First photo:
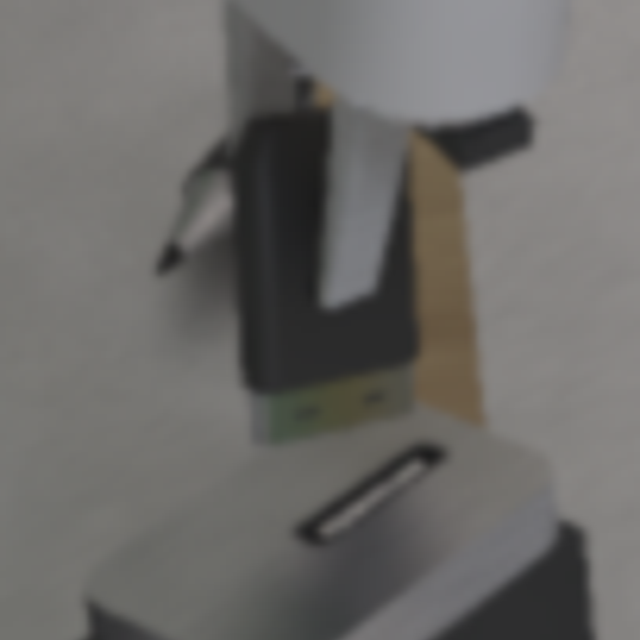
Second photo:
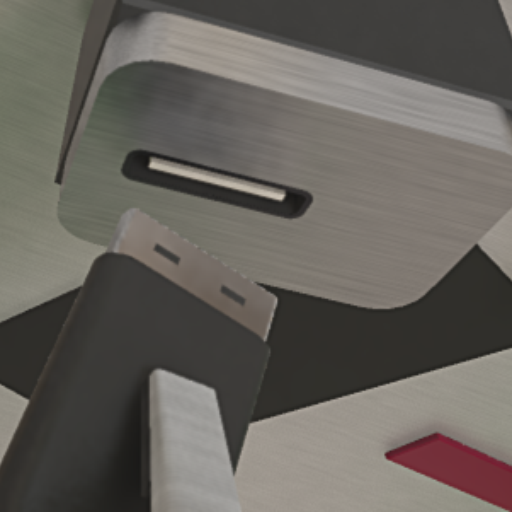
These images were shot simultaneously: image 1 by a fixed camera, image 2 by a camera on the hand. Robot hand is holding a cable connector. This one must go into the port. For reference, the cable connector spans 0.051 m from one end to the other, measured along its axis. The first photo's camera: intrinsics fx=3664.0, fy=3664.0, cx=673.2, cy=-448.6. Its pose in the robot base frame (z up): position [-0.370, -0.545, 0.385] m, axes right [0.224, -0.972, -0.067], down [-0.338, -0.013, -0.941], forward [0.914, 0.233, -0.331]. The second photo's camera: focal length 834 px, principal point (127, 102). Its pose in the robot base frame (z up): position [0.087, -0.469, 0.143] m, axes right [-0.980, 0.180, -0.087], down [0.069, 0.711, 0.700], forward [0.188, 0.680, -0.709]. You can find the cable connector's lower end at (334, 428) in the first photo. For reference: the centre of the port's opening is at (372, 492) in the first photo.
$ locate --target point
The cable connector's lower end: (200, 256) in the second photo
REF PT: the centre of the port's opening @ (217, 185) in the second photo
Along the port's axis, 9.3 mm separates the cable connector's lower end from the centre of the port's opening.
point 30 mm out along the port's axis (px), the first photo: (354, 327)
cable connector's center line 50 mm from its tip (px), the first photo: (318, 115)
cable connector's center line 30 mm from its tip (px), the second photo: (133, 438)
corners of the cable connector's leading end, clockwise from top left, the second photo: (120, 215), (133, 205), (280, 298), (263, 305)
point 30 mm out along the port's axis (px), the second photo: (215, 356)
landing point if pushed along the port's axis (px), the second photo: (202, 210)
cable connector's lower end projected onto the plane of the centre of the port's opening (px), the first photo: (340, 478)
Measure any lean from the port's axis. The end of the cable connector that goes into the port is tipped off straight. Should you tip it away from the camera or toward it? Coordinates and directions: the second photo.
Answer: away
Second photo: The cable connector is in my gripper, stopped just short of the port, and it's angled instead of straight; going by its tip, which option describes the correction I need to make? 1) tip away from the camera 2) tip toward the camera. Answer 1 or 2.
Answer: 1
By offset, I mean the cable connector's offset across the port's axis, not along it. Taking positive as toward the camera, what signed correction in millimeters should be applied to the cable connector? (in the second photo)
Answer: +6.7 mm
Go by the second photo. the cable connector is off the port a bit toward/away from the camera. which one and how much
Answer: away, 6.7 mm
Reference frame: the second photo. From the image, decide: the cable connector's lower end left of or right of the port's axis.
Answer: left
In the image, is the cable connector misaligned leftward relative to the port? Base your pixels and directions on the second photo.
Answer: Yes
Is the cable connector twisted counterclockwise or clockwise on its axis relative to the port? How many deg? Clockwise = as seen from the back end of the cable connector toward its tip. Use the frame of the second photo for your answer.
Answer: clockwise, 14°
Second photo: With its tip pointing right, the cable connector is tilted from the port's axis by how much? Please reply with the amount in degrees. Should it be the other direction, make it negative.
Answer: 17
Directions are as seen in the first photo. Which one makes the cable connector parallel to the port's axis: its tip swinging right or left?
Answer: right
